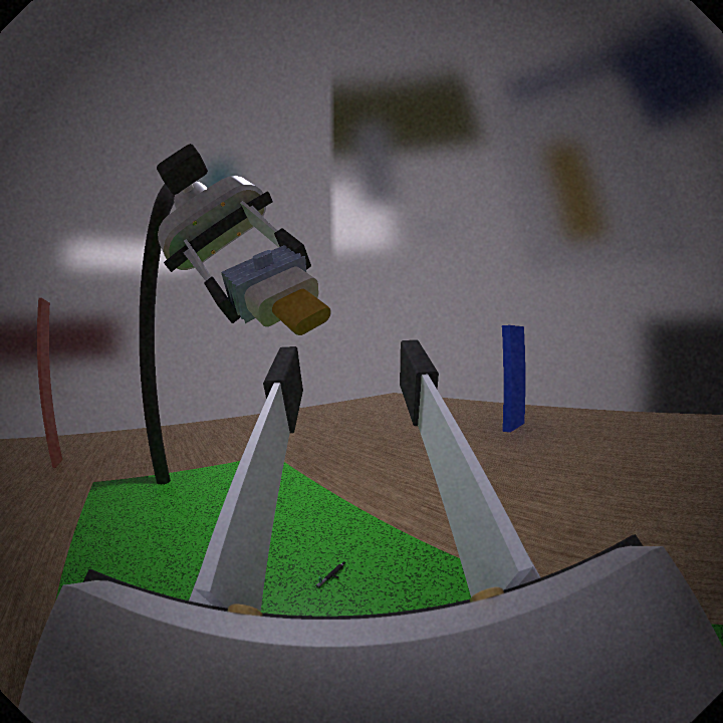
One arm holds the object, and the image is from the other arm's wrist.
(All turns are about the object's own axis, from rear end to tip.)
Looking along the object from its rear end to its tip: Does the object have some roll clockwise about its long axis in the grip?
no

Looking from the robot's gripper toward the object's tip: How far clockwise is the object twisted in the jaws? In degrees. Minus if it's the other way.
-16

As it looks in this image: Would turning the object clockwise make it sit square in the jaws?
no

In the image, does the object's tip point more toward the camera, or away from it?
toward

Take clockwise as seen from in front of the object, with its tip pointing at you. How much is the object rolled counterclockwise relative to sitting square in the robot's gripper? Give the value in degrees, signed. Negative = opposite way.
-16
